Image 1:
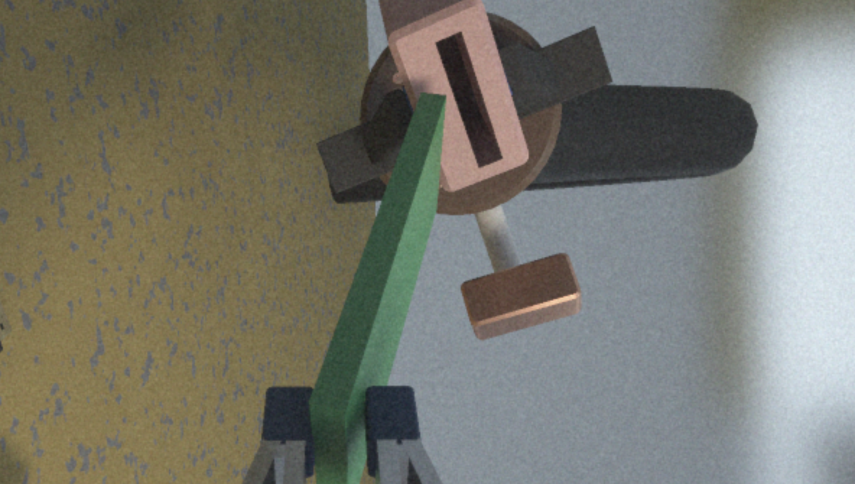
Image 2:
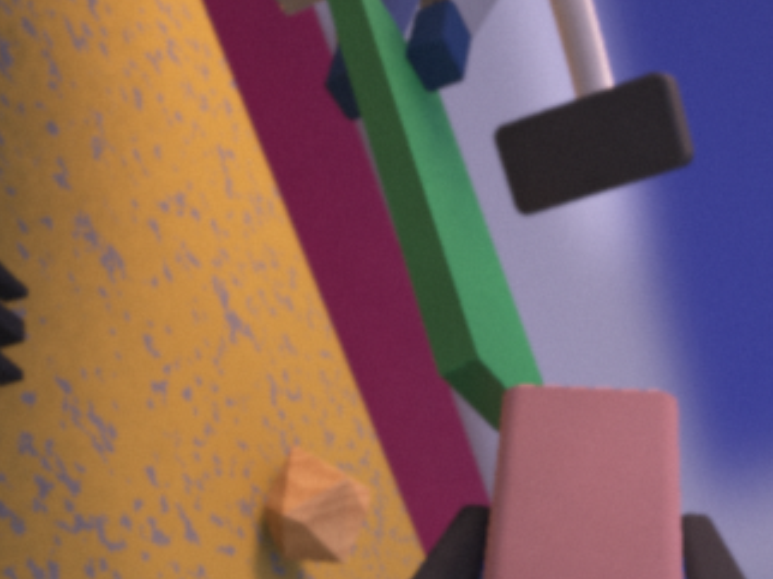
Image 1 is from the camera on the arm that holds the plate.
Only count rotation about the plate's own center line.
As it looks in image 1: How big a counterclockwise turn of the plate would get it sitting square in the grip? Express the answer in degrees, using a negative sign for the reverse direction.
-2.0

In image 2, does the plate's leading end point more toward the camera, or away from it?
Toward

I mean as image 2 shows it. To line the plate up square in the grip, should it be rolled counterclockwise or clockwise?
Counterclockwise
